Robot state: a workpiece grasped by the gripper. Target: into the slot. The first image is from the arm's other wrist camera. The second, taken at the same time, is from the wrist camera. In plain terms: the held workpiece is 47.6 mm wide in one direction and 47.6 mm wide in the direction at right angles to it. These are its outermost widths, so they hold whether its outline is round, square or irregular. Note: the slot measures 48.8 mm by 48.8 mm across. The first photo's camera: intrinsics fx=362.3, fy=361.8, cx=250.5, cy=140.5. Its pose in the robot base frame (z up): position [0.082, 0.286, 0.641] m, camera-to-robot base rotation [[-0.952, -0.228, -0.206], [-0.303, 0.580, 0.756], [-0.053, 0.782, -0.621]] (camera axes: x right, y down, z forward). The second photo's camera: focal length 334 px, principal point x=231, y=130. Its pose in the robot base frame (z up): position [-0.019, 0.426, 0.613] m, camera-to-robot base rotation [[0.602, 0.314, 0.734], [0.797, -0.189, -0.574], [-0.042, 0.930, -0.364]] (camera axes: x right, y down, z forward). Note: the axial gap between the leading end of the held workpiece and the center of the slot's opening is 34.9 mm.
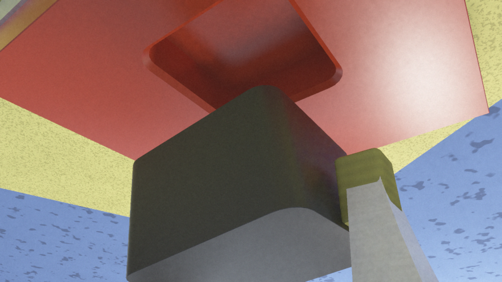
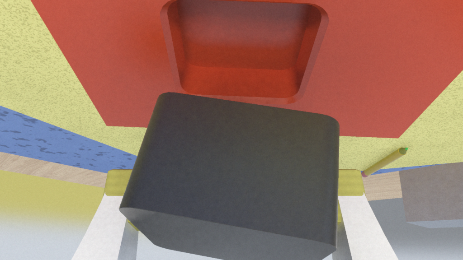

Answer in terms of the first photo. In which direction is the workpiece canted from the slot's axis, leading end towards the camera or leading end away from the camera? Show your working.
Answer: If it were straight, the workpiece would be seen about 62° from end-on
It's seen about 57° from end-on
Its rear end leans 62 - 57 = 5° towards the camera, so its leading end points away from the camera
=> Away
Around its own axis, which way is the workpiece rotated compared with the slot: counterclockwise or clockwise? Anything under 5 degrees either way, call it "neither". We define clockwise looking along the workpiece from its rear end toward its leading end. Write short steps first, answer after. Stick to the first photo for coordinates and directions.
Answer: Across its leading end, its midline runs from x=186, y=193 to x=318, y=125
Matched to the slot, that would run from x=185, y=193 to x=318, y=126
So it's rolled about 1° counterclockwise
=> neither
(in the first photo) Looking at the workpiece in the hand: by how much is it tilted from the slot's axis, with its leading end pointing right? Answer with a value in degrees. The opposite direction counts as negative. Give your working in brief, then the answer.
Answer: Leading end at x=246, y=162
30 mm back along its center line: x=262, y=266
If it were straight, that would be at x=249, y=270
The difference has a component of 13.3 px right
At about 4.11 px/mm, that's 13.3 / 4.11 = 3.2 mm
Its rear end leans asin(3.2 / 30) = 6° that way, so its leading end points left
=> -6
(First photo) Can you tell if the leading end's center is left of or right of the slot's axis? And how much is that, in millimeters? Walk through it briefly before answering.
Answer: Leading end at x=246, y=162, slot at x=246, y=68
Gap along the axis ≈ 34.9 mm
Pushed straight in, it lands at x=243, y=72
Its miss has a component of 2.6 px left
Scale that way ≈ 2.96 px/mm
Offset = 2.6 / 2.96 = 0.9 mm
=> 0.9 mm left
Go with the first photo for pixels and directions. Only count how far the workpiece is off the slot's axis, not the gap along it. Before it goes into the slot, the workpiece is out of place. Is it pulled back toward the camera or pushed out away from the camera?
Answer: Pushed out
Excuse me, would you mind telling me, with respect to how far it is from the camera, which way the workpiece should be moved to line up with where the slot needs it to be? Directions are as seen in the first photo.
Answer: Nearer the camera
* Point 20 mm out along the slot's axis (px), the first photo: x=247, y=117
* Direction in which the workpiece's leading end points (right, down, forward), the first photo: [-0.14, -0.80, 0.59]
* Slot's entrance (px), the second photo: x=241, y=61
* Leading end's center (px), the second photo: x=243, y=146
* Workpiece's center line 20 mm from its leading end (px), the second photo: x=232, y=209
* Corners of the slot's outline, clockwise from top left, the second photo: x=163, y=2, x=326, y=9, x=296, y=102, x=181, y=97
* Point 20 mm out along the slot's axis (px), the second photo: x=240, y=107
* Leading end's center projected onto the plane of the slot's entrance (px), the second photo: x=246, y=60
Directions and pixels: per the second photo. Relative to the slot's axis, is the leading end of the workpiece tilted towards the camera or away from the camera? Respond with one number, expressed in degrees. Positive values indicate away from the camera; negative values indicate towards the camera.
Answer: 0
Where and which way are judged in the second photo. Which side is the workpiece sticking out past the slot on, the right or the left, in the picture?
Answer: right
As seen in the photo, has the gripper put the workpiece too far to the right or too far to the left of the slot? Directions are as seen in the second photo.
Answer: It has put it too far to the right.
